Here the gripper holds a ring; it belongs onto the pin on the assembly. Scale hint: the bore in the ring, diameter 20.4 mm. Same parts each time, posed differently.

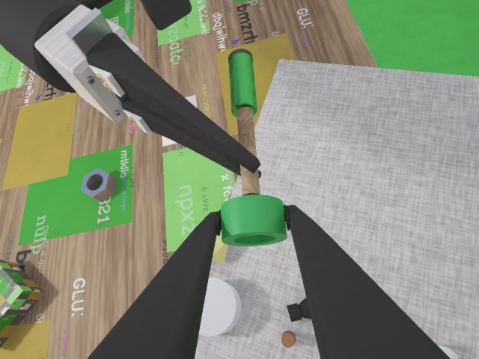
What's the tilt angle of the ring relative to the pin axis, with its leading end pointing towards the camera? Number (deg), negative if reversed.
-0.2

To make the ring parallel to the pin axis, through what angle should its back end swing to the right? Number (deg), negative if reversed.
0.2

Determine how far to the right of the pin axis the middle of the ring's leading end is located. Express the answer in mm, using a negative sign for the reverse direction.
-0.2

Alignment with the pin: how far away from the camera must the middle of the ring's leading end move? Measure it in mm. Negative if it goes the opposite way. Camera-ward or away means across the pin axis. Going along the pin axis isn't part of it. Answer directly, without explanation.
2.6

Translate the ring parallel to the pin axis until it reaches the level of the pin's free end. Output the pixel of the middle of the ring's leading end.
(250, 194)

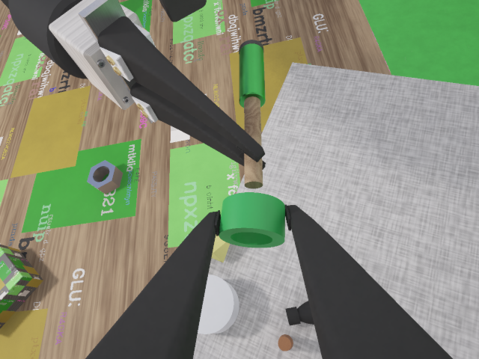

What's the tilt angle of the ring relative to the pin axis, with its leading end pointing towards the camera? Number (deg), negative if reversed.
-3.4

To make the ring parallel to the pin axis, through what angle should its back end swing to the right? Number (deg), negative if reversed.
4.1

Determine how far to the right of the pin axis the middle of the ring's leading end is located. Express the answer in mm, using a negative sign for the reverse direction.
-0.2

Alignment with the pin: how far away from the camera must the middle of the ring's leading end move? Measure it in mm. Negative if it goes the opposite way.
-2.9

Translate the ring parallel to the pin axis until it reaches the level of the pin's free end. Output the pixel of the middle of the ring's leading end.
(253, 187)

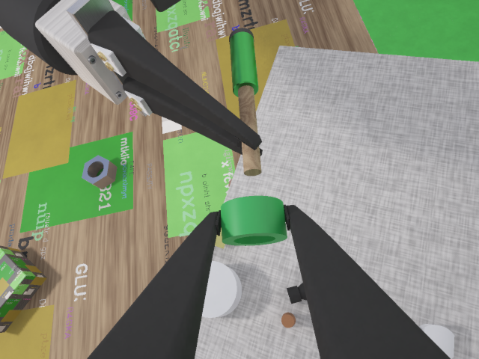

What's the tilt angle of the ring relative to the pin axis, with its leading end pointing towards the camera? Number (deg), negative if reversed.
0.0

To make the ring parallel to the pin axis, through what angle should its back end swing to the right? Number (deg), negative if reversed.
0.0

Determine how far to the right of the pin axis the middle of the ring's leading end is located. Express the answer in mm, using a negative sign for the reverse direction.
-1.9

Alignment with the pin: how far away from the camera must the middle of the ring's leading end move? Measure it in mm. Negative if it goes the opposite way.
0.5

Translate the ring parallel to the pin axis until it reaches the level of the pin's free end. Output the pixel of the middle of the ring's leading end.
(249, 172)

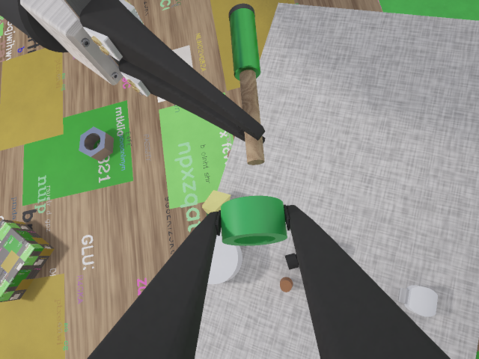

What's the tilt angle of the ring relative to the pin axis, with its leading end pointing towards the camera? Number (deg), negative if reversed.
-8.5

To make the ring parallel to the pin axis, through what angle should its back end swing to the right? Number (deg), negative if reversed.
0.4

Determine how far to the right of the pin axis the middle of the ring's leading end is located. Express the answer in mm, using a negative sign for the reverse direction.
-4.3

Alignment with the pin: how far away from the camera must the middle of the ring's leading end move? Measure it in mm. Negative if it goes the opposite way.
4.8

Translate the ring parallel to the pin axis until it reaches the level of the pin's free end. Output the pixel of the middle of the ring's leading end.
(247, 160)

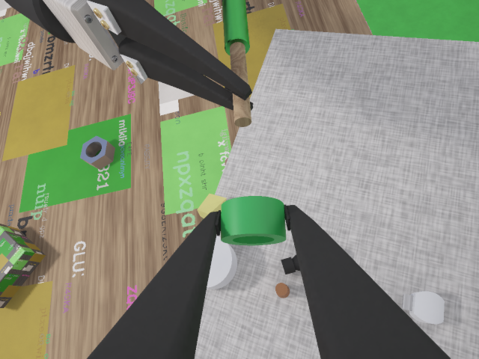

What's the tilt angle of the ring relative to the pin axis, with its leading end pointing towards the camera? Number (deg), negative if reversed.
0.1

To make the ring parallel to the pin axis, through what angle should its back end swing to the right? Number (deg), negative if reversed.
2.7

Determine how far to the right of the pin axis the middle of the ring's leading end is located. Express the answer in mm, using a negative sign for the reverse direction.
1.4

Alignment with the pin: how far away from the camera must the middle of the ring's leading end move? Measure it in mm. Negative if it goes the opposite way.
-5.1

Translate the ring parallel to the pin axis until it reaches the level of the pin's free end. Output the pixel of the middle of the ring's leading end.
(245, 127)

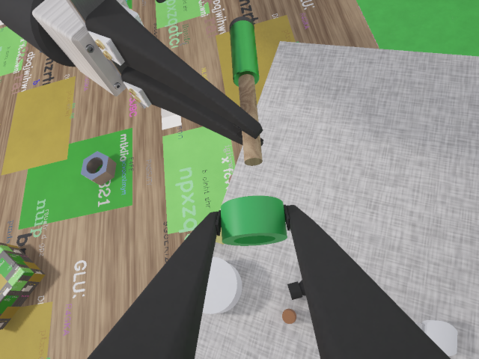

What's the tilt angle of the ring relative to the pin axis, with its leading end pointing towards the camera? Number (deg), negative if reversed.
-0.1

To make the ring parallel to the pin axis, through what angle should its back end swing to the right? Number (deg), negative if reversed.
0.0

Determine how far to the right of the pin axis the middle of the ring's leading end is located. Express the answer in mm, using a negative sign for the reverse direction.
-2.8

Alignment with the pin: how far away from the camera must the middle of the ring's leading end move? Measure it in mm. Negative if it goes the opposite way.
-4.5

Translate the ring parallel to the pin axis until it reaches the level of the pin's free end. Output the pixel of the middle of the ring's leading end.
(248, 166)

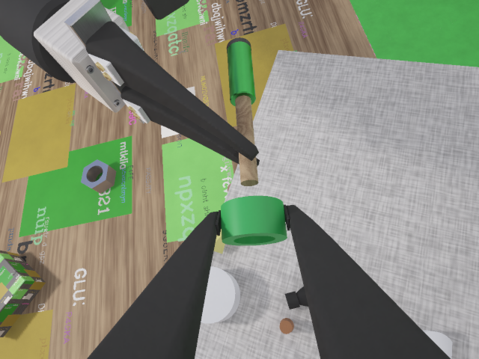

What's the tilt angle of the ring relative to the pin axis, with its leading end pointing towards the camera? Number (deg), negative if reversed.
0.0

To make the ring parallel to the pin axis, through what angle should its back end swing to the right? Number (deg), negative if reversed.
0.3

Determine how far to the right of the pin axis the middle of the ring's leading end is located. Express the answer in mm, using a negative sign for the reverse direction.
0.2

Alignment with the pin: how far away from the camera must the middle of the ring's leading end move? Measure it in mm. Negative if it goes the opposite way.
2.9

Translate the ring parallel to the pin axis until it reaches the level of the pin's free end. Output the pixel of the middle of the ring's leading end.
(249, 181)

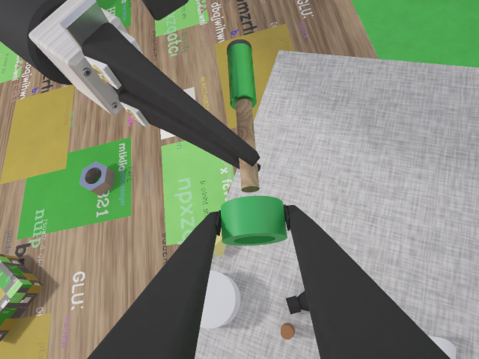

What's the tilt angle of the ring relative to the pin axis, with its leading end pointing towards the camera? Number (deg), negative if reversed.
0.0

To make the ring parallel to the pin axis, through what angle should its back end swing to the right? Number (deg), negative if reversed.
0.0

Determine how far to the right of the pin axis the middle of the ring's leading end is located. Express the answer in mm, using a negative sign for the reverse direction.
0.0

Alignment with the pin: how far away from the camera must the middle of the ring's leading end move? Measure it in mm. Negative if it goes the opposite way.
0.0

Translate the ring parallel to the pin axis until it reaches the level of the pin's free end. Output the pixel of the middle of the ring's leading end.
(250, 189)
